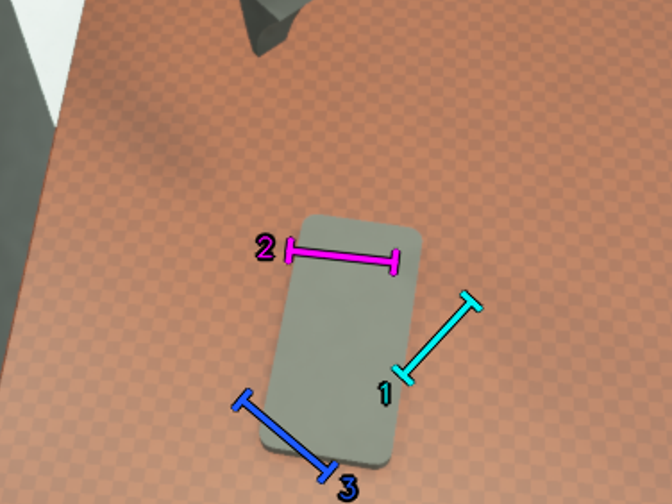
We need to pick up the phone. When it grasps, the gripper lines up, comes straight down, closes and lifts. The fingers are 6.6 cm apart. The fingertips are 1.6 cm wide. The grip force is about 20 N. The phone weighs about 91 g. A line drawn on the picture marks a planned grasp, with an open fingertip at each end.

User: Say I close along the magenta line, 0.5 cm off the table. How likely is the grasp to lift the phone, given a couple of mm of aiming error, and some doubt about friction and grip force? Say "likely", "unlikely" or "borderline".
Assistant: unlikely
